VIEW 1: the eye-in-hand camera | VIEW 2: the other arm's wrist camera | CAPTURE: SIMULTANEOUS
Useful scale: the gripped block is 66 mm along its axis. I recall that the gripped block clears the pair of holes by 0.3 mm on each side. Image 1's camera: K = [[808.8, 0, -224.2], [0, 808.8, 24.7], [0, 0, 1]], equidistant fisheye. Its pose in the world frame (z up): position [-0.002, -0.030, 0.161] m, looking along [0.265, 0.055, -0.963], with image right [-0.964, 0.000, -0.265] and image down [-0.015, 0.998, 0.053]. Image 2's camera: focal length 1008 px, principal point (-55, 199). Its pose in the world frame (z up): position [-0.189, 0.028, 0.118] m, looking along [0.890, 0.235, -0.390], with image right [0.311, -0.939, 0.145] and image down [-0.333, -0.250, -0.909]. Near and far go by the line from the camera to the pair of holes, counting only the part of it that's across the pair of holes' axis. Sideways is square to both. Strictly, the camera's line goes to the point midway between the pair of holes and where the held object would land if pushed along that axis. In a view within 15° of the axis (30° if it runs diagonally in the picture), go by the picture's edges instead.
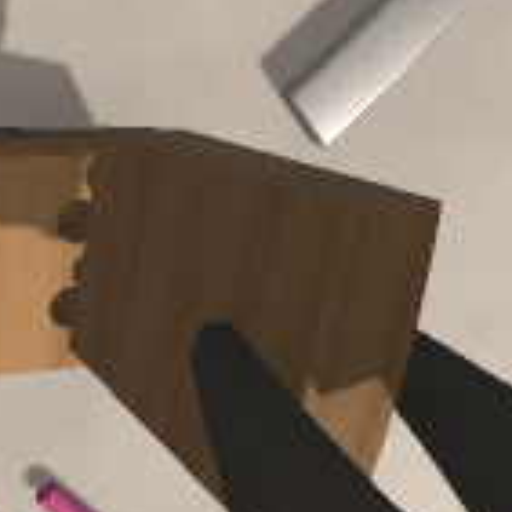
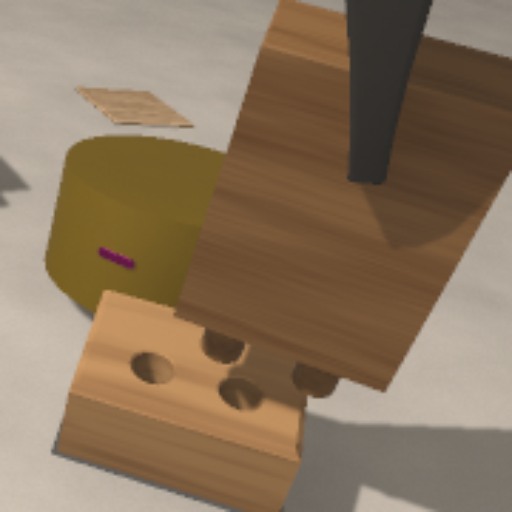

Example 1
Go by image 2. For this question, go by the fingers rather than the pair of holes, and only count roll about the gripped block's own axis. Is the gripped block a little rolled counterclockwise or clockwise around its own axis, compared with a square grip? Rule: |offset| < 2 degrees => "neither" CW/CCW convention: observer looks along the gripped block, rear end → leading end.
clockwise
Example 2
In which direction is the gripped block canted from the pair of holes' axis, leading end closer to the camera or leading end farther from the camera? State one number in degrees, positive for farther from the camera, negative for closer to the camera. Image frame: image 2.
2
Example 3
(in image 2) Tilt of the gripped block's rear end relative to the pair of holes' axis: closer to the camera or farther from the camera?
closer
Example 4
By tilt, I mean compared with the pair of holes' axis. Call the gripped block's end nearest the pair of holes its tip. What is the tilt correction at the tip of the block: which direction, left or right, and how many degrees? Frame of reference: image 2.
Right, 2°
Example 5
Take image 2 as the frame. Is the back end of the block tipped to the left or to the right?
right
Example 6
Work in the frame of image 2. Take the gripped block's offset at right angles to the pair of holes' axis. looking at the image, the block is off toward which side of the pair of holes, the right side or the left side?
the right side
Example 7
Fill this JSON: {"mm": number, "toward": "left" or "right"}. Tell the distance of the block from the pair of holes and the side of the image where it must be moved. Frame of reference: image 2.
{"mm": 10.5, "toward": "left"}
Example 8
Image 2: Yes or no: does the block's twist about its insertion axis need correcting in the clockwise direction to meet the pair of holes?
No
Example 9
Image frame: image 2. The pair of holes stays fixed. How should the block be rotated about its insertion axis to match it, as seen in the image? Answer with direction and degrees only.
counterclockwise 4 degrees
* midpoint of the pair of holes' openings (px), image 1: (75, 265)
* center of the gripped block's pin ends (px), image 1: (97, 222)
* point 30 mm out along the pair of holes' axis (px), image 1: (143, 331)
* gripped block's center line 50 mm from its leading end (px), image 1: (272, 326)
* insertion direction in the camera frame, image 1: [0.00, -0.06, 1.00]
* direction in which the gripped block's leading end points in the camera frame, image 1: [-0.05, -0.02, 1.00]
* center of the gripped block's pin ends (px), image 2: (265, 366)
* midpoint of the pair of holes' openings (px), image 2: (197, 379)
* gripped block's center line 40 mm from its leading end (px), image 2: (338, 198)
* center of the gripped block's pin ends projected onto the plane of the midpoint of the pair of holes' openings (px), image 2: (254, 396)
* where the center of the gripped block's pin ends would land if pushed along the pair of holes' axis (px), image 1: (80, 209)
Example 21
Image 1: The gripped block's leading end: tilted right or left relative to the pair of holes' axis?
left
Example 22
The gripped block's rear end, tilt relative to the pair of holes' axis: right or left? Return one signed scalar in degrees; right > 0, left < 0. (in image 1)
3
